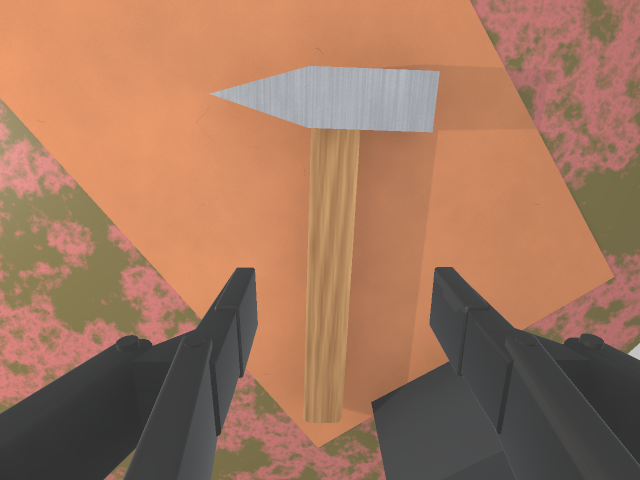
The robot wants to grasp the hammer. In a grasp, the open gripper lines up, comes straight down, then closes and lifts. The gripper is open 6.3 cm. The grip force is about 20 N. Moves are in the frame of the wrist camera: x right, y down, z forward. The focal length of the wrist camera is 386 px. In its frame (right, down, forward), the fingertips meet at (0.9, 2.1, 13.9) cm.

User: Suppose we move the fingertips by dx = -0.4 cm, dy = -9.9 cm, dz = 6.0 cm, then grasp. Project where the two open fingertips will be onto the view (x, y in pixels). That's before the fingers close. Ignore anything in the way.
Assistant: (268, 87) and (390, 87)

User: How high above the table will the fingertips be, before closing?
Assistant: 1.1 cm

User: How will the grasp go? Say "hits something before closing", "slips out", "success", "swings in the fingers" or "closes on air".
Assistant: hits something before closing

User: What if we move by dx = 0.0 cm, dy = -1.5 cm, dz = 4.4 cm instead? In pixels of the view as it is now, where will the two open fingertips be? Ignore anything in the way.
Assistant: (271, 252) and (404, 251)

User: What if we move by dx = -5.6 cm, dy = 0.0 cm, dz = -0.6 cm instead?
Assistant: (90, 299) and (273, 299)

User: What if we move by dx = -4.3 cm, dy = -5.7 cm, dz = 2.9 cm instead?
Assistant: (169, 156) and (314, 156)

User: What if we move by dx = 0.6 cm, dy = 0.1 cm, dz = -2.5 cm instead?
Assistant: (264, 314) and (476, 313)
